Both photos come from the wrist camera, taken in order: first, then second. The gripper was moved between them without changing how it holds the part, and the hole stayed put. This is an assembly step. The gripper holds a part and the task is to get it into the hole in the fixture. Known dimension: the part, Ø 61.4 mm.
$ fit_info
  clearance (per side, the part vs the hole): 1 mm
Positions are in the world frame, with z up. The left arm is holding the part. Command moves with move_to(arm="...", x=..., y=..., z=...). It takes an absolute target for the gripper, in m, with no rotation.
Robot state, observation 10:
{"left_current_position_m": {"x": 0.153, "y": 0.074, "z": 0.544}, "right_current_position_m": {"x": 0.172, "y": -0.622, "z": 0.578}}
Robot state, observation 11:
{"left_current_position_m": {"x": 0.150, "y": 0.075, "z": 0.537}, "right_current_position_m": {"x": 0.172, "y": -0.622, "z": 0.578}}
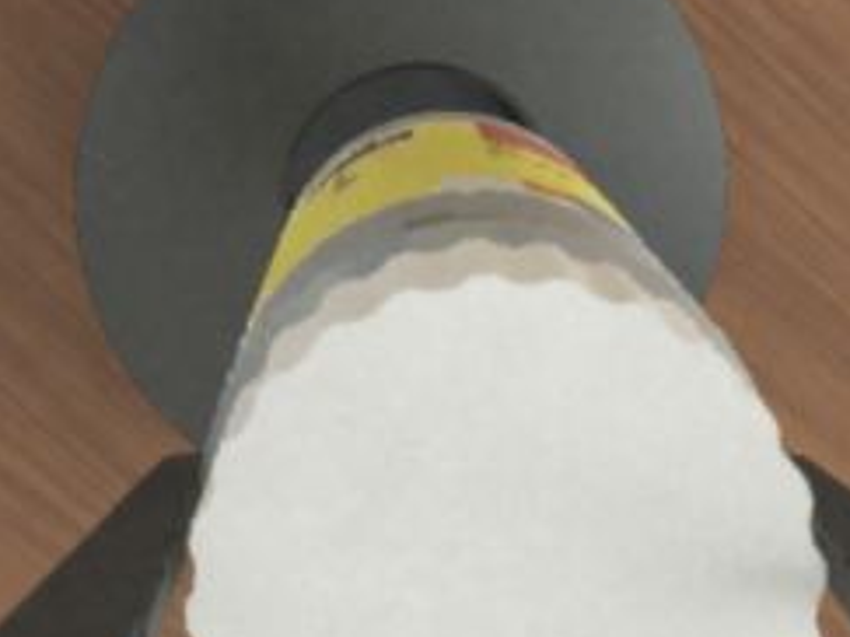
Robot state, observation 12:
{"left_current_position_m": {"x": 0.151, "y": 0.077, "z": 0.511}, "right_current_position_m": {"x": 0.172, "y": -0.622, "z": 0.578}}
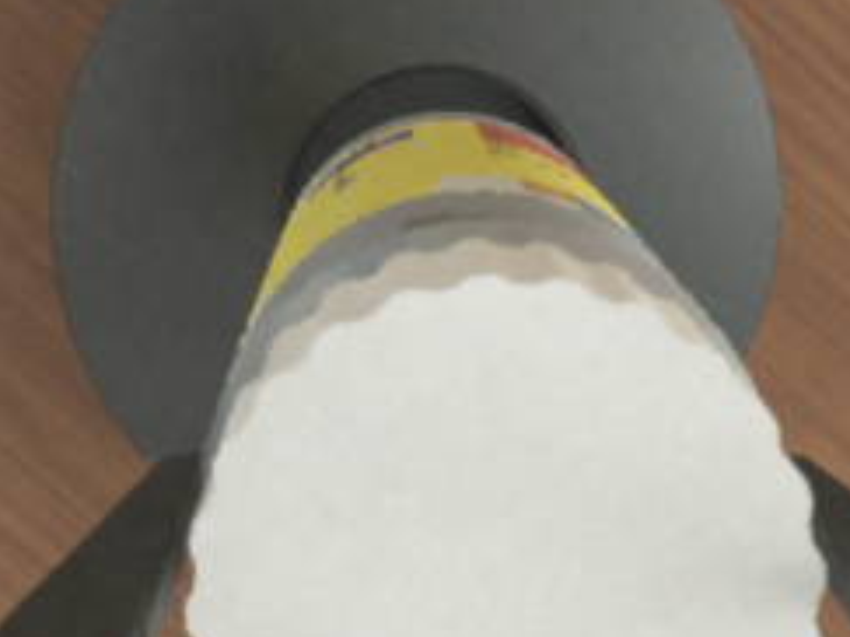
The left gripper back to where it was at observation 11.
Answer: move_to(arm="left", x=0.150, y=0.075, z=0.537)
